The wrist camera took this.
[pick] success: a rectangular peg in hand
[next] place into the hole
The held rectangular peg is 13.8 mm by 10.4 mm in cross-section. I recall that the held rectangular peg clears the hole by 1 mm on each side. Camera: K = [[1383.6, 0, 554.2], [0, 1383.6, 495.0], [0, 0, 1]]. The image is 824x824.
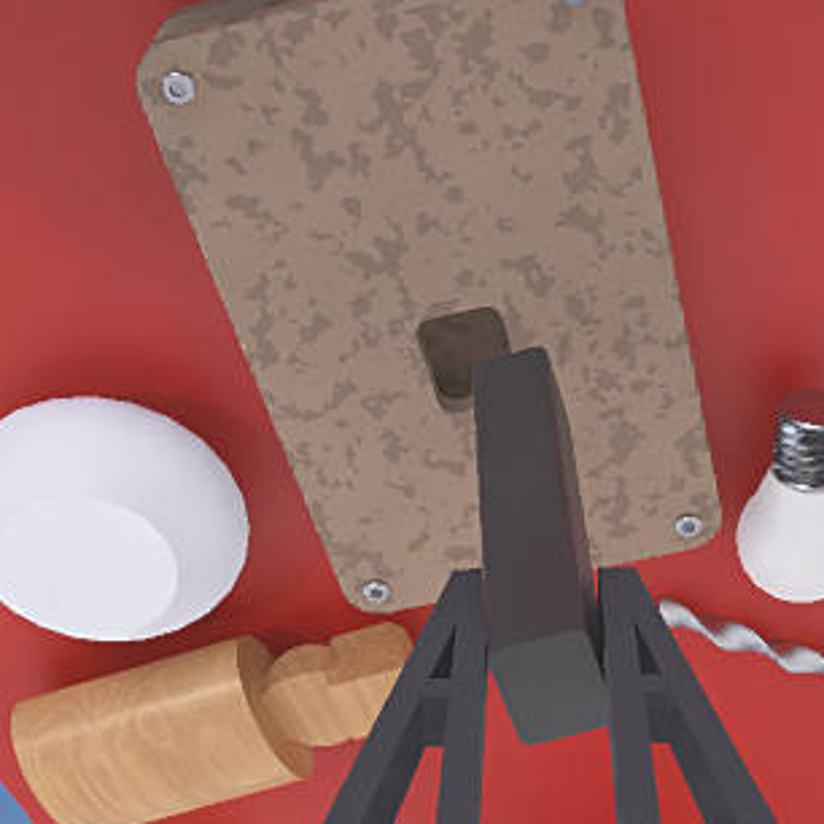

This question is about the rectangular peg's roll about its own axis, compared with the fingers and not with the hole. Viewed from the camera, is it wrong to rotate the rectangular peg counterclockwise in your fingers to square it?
Yes
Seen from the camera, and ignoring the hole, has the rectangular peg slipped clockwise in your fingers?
No
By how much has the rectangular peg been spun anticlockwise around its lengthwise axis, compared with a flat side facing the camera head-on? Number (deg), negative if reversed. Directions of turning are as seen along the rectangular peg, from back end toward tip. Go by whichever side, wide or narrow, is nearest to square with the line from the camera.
11
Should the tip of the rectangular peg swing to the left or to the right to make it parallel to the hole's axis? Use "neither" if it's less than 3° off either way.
neither
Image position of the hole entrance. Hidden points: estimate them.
(469, 361)
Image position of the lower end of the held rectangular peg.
(521, 397)
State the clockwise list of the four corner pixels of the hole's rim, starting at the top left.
(412, 323), (498, 303), (524, 397), (442, 416)
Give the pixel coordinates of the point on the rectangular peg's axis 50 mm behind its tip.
(547, 642)
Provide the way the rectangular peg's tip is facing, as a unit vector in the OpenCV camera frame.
[-0.07, -0.57, 0.82]
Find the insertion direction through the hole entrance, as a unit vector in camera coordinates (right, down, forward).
[-0.05, -0.58, 0.81]
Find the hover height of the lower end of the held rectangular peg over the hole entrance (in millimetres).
12 mm
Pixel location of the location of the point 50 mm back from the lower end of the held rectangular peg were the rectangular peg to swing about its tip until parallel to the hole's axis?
(537, 645)
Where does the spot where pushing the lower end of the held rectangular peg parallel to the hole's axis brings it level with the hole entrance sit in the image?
(518, 352)
